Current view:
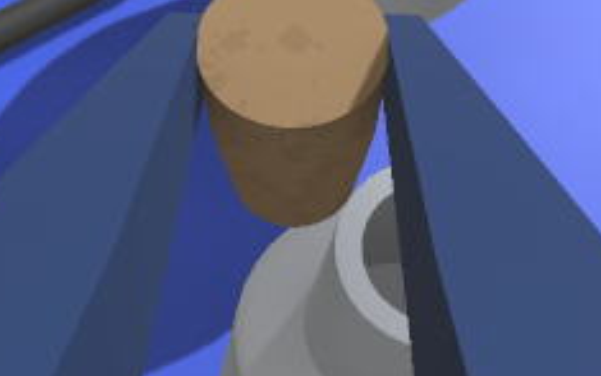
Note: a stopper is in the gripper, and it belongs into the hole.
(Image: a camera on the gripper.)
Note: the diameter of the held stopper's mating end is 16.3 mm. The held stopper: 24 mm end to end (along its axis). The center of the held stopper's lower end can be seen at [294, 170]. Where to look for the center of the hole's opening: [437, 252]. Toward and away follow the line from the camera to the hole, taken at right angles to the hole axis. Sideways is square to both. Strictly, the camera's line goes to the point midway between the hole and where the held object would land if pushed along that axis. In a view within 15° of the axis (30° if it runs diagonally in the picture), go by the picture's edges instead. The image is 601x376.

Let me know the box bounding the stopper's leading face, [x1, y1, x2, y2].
[232, 116, 357, 227]

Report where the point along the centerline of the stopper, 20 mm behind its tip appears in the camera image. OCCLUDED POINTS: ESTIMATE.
[293, 69]

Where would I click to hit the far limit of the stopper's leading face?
[317, 120]

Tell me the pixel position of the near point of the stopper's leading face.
[270, 222]

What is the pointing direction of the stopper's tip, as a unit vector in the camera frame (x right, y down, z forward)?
[0.01, 0.54, 0.84]

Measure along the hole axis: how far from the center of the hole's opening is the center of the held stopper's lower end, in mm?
7.3 mm

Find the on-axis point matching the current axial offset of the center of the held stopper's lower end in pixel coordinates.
[452, 225]

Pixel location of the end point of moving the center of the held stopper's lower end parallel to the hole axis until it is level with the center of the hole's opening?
[286, 199]

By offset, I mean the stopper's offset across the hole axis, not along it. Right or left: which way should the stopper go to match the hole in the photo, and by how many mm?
Right, 17.5 mm

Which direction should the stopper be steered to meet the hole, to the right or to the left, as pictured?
It should be steered to the right.

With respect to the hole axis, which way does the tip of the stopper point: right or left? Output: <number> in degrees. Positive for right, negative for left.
8

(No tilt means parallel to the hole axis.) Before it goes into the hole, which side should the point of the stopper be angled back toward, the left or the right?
It should be angled back toward the left.
